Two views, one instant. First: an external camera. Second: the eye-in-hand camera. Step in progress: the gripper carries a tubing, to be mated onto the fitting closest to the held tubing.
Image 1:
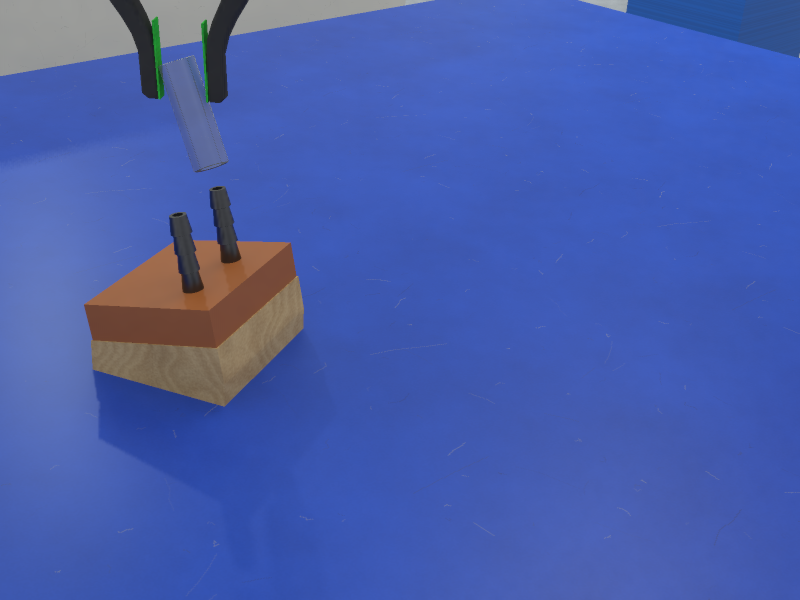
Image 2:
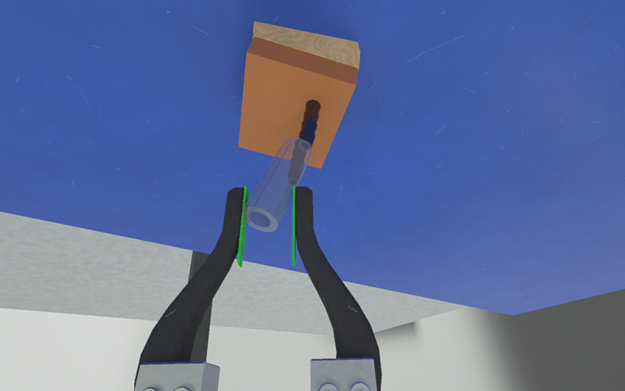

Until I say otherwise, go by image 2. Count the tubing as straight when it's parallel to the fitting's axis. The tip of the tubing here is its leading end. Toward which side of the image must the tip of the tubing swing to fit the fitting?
Left

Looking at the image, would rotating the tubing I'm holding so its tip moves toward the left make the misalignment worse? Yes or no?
No

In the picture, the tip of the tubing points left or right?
right

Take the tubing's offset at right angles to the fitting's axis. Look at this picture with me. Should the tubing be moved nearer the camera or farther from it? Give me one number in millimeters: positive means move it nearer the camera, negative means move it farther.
-4.2 mm

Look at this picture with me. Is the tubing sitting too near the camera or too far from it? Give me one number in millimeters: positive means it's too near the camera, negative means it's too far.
+4.2 mm

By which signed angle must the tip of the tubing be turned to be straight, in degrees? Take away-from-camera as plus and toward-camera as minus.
-4°

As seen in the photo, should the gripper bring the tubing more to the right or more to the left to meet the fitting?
It should bring it more to the right.

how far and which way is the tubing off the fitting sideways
3.0 mm left
